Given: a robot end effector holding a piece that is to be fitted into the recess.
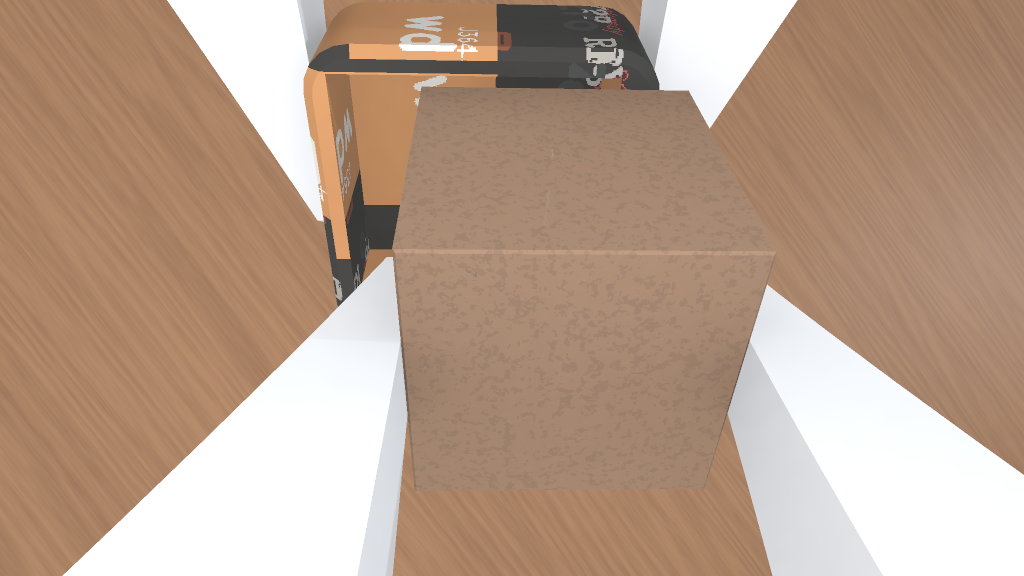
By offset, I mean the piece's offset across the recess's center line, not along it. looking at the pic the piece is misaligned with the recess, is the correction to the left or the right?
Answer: to the left
